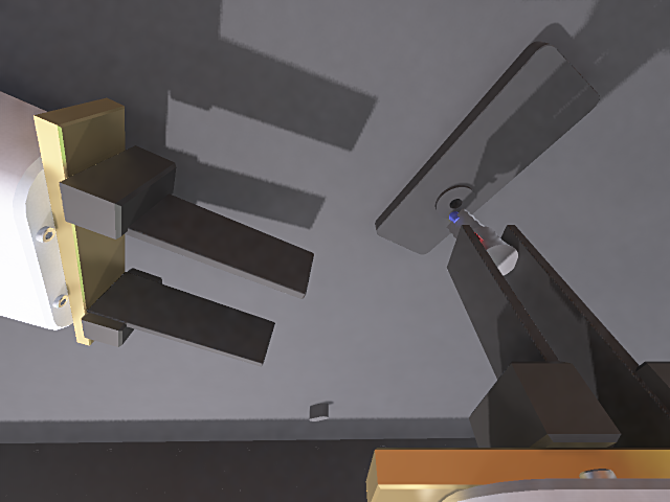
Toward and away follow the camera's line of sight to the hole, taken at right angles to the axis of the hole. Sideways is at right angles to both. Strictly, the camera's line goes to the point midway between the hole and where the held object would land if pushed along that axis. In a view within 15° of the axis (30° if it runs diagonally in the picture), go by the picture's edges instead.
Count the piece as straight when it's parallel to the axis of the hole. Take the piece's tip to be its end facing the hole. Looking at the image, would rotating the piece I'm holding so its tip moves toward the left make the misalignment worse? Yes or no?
Yes
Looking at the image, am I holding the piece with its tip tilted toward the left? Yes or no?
Yes
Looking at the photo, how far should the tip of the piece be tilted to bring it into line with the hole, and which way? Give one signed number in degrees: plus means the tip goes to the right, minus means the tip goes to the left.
8°
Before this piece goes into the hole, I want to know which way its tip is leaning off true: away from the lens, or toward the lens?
Away from the lens
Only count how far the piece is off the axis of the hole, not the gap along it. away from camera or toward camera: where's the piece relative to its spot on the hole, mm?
away from camera, 6 mm
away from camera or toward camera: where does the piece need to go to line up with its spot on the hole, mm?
toward camera, 6 mm
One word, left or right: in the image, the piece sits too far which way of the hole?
left
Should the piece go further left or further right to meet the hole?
right
